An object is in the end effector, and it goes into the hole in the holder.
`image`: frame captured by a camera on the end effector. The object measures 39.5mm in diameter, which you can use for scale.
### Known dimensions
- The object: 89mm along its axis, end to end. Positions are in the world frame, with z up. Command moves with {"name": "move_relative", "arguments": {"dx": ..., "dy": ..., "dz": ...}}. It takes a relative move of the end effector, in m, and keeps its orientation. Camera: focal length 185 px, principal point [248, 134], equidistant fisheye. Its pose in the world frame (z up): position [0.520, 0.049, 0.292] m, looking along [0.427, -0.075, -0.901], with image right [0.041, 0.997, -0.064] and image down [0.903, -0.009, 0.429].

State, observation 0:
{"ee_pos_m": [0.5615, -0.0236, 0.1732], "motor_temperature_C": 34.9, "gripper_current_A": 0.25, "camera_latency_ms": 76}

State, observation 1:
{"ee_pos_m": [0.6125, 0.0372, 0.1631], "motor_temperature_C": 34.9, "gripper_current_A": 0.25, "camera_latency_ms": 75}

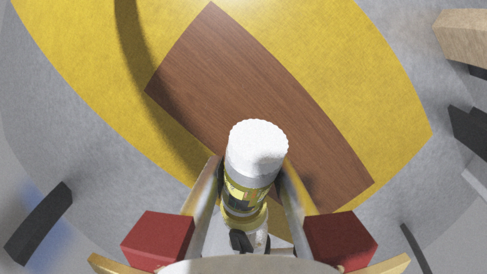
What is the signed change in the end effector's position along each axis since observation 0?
[0.0510, 0.0608, -0.0101]
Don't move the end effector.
{"name": "move_relative", "arguments": {"dx": 0.0000, "dy": 0.0000, "dz": 0.0000}}
